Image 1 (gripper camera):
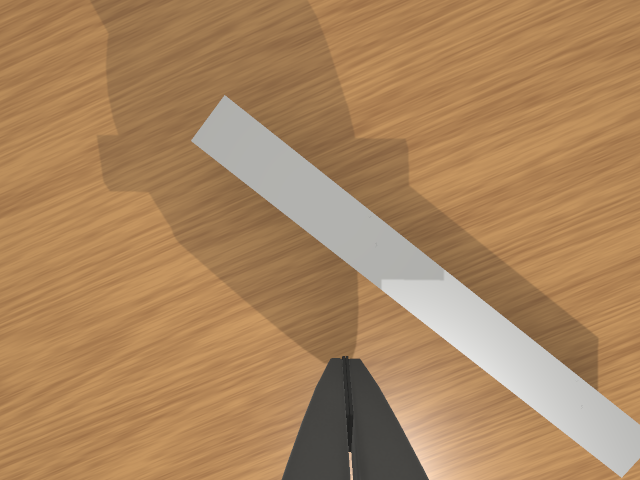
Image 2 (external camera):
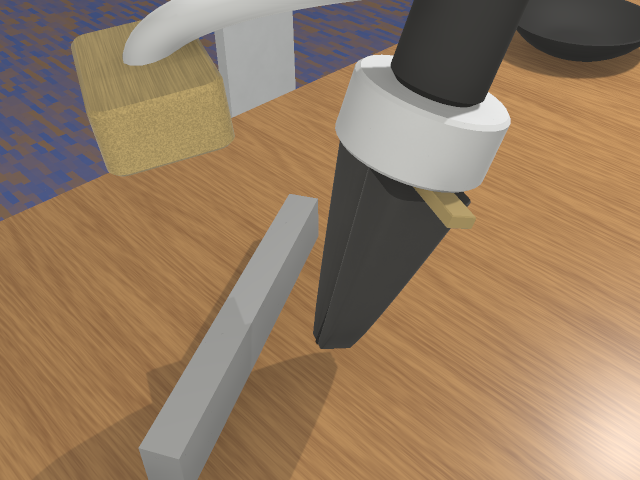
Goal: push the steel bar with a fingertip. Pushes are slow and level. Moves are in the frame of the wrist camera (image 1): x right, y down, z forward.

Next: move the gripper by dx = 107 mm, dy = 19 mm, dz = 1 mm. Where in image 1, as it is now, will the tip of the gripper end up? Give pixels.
[607, 419]

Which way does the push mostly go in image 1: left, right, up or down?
right

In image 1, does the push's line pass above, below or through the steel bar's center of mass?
Below it

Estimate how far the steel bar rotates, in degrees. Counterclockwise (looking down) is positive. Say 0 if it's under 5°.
9
